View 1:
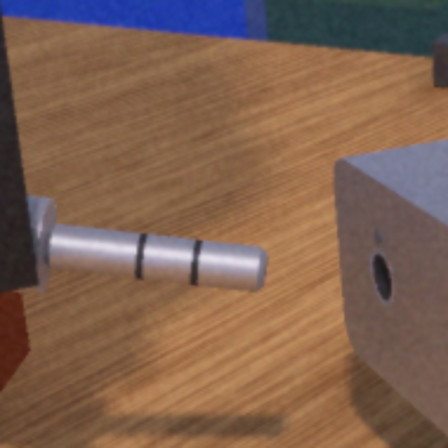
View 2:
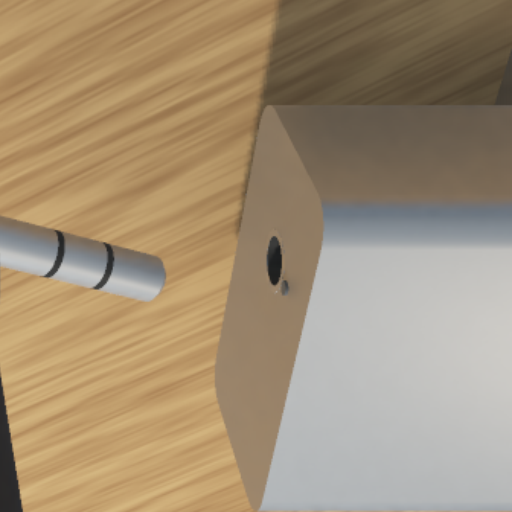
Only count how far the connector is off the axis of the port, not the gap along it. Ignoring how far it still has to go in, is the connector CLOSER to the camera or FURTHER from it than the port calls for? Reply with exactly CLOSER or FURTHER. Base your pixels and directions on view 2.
CLOSER
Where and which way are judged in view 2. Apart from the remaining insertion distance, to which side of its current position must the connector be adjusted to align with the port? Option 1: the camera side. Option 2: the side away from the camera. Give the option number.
2
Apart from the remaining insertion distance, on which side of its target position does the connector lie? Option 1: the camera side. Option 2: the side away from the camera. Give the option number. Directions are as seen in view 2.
1
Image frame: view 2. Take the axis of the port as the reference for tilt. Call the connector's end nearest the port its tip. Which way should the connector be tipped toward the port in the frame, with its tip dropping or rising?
rising
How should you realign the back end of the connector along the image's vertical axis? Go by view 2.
Tilt it down
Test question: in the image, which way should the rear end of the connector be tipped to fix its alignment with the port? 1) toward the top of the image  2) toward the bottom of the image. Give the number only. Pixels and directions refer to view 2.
2
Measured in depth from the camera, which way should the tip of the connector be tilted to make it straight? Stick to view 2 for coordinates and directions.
Toward the camera
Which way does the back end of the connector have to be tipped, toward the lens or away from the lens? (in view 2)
Away from the lens
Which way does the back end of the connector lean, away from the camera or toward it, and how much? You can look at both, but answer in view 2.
Toward the camera, 23 degrees.
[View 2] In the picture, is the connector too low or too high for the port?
It's too low in the picture.
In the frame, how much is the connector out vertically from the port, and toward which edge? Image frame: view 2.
2.7 mm, toward the bottom edge
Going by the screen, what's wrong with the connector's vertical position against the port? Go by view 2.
It's low
